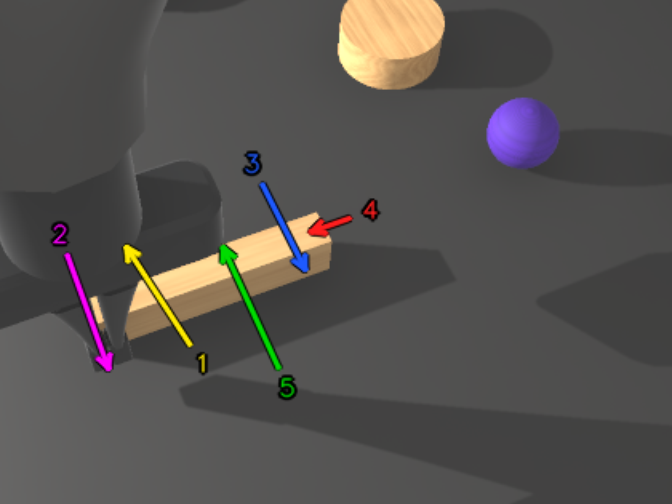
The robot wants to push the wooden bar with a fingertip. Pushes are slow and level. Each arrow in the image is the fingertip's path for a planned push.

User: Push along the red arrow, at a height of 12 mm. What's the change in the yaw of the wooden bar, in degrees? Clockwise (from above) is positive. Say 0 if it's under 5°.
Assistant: 0
